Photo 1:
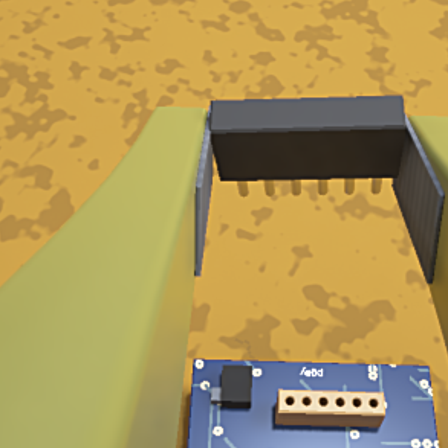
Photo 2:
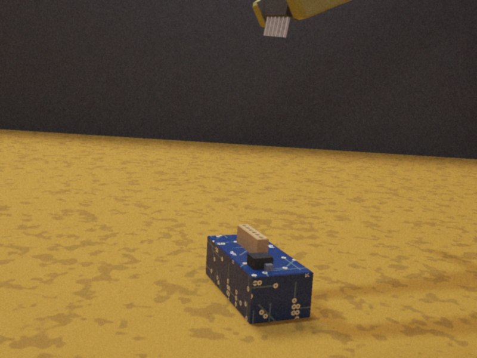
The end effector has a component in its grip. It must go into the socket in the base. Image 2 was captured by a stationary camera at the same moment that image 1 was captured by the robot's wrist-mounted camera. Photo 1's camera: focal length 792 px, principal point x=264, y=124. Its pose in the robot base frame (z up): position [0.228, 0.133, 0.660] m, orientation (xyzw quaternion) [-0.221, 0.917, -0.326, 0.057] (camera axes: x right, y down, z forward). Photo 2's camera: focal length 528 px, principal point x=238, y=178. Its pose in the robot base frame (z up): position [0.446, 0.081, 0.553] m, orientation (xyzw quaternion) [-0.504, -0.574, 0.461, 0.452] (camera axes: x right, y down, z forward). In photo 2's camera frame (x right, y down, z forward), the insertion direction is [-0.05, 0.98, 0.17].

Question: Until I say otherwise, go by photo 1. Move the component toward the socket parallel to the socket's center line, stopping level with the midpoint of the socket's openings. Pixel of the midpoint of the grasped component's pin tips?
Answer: x=278, y=396
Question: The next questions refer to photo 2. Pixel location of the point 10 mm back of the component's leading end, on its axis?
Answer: x=279, y=8
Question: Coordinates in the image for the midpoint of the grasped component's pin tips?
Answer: x=274, y=36
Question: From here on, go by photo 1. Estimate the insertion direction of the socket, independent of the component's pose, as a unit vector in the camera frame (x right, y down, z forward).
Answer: [-0.04, 0.62, 0.78]
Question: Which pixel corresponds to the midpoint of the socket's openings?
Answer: x=331, y=401
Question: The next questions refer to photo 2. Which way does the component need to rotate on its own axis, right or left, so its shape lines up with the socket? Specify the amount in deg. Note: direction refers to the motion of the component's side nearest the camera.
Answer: 0 degrees
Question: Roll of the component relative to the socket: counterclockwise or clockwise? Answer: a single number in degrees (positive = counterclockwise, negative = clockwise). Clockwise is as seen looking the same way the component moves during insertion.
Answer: 0
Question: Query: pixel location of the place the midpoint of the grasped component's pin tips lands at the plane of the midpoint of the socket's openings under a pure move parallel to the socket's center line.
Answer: x=261, y=238
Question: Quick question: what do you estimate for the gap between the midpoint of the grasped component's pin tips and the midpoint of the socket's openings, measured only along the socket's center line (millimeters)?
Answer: 77 mm
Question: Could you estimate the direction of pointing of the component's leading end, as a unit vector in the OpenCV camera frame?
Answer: [-0.19, 0.96, 0.22]
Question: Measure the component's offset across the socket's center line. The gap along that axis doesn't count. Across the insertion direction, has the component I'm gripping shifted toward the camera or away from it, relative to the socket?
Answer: It has shifted toward the camera.
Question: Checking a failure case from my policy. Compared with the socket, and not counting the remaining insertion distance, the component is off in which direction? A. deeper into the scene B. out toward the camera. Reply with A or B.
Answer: B
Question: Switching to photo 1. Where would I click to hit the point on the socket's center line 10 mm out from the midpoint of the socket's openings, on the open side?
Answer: x=337, y=384
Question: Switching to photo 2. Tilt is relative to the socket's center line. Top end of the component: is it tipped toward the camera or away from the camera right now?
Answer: toward
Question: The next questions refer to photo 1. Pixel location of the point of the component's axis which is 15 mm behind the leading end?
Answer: x=307, y=131
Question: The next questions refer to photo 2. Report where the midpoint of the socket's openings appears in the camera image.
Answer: x=252, y=231
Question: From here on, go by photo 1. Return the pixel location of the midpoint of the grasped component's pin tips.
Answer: x=309, y=191
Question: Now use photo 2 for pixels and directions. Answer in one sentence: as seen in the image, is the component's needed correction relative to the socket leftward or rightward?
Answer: Its needed correction is leftward.
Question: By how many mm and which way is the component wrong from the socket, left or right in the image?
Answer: 4 mm right
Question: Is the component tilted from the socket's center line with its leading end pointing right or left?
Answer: left
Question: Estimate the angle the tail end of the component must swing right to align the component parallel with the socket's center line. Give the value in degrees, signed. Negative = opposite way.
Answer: -8
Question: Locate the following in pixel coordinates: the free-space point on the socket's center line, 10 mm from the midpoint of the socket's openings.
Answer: x=254, y=207
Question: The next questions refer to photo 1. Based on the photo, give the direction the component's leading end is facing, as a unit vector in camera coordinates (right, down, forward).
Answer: [0.07, 0.54, 0.84]
